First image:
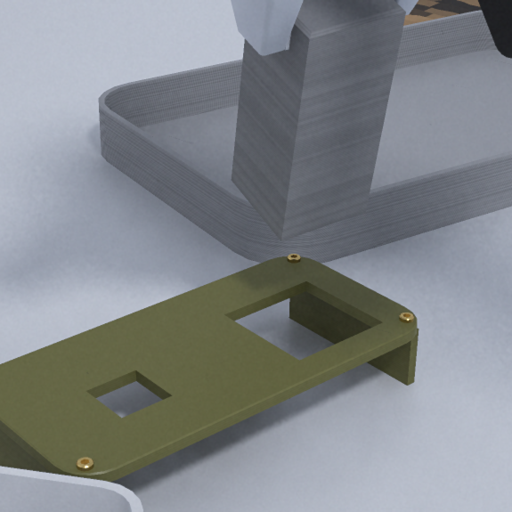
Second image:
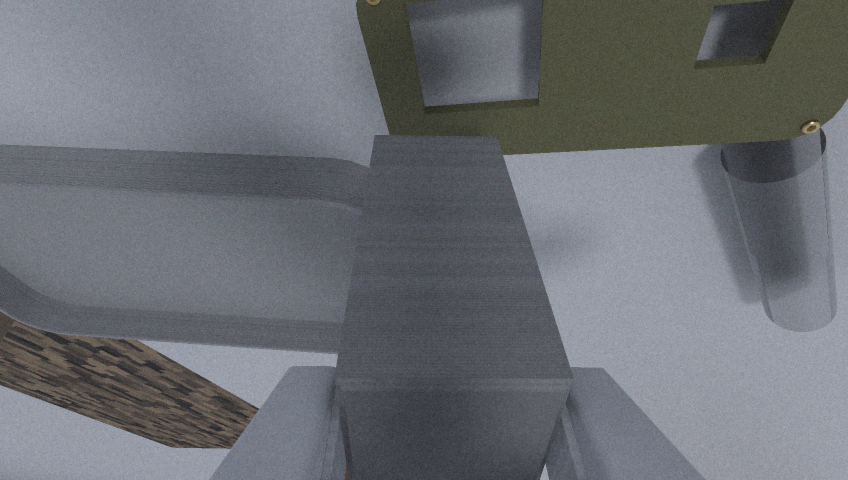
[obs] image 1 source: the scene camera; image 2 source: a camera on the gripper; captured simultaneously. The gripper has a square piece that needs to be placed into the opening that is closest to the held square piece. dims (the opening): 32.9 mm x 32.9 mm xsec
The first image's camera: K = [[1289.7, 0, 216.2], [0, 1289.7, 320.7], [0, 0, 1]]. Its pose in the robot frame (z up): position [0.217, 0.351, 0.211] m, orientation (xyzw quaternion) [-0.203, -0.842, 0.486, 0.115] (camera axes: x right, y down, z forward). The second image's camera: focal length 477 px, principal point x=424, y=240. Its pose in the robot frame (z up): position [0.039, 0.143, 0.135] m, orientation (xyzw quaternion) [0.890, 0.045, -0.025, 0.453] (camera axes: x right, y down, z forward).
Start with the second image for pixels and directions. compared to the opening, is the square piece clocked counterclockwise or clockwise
clockwise
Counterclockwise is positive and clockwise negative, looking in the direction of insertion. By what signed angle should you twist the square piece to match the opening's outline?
+9.5°
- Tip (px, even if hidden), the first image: x=297, y=198
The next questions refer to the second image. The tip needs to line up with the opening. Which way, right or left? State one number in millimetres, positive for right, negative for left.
8.6
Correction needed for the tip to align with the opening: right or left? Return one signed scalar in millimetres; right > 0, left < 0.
8.6
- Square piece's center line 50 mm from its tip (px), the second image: x=442, y=334
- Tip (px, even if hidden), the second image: x=433, y=186
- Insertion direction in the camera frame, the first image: [0.00, 0.87, 0.50]
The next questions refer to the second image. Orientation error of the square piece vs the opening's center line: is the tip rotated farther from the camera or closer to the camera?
Farther
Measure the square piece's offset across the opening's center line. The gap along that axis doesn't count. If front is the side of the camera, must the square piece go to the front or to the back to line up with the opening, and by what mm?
To the front, 17.7 mm.
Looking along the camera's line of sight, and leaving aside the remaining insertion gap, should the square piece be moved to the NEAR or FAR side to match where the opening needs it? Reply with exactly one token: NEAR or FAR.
NEAR
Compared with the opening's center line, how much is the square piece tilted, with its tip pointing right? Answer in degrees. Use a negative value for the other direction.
-5.3
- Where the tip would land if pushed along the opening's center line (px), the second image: x=441, y=111
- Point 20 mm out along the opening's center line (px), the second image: x=474, y=108
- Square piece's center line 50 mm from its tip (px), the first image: x=318, y=58
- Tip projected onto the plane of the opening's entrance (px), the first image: x=294, y=286
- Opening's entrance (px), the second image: x=476, y=59
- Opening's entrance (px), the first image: x=303, y=318
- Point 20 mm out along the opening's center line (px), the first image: x=305, y=257
